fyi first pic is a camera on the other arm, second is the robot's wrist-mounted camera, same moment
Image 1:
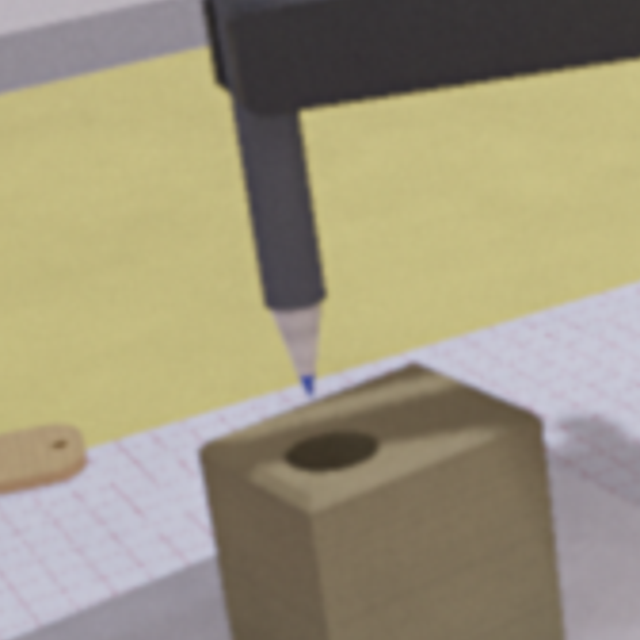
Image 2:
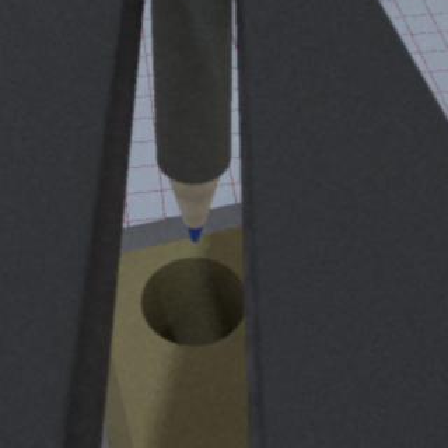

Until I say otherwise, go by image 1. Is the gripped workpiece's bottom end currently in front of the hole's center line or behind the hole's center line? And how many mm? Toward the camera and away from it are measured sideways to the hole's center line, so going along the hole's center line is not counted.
In front, 0.3 mm
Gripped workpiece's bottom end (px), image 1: (310,395)
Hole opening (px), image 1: (332,451)
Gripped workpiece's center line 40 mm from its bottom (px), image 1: (271,144)
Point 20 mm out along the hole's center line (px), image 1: (313,332)
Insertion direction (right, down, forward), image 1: [0.13, 0.89, 0.43]
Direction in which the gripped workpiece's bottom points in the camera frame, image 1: [0.13, 0.89, 0.43]
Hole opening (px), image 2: (194,299)
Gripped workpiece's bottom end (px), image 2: (194,240)
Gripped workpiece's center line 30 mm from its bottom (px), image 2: (192,72)
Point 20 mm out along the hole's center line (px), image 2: (192,199)
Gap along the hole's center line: 9.9 mm
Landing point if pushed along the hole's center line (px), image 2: (195,287)
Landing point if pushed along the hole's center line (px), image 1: (319,454)
